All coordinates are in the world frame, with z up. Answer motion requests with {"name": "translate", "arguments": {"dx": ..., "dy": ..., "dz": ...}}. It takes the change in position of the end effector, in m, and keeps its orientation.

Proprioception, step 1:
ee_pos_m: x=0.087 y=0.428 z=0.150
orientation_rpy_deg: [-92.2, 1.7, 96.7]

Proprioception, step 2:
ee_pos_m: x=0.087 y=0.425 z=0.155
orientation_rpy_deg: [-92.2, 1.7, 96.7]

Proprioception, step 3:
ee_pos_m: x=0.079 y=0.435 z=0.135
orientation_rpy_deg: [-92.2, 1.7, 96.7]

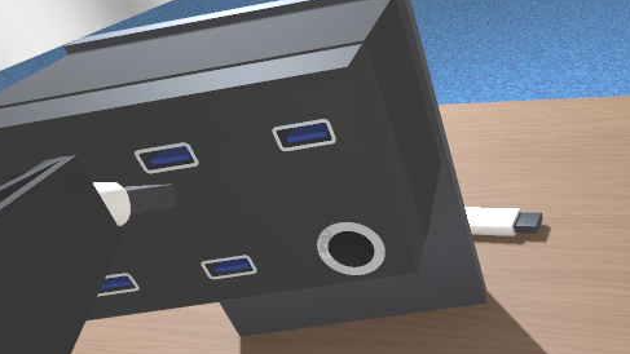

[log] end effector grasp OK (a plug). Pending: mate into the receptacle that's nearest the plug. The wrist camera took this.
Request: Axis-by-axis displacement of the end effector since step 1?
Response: x=-0.008 y=0.007 z=-0.015
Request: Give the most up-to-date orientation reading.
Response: [-92.2, 1.7, 96.7]
